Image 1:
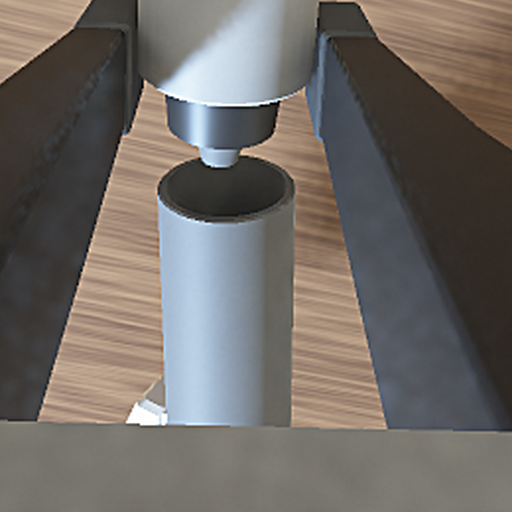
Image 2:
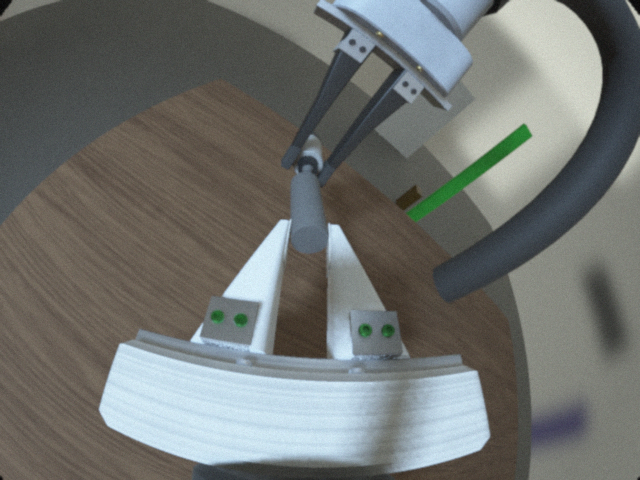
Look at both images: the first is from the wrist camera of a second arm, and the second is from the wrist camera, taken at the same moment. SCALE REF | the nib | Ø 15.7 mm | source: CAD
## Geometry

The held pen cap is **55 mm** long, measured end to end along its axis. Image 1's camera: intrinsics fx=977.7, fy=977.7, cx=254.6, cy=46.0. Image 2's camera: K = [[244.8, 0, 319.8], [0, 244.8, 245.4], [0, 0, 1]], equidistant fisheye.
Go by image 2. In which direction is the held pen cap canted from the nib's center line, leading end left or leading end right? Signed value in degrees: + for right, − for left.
-4
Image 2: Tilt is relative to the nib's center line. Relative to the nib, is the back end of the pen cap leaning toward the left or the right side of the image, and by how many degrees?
Toward the right side, 4 degrees
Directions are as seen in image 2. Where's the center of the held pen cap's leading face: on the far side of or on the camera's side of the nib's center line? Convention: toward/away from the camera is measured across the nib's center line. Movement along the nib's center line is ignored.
Far side
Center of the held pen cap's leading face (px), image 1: (226, 185)
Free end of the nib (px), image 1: (219, 158)
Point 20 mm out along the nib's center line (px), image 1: (212, 283)
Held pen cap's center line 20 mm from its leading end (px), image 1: (227, 304)
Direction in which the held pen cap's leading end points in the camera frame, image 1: [0.00, -0.93, -0.36]
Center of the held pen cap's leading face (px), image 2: (304, 184)
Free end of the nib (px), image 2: (307, 173)
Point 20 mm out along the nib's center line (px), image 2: (307, 187)
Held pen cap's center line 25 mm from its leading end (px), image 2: (306, 205)
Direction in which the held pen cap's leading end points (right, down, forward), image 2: [-0.10, -0.71, 0.69]
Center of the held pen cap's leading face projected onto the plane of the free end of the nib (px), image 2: (305, 179)
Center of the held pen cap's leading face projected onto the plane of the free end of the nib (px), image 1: (229, 141)
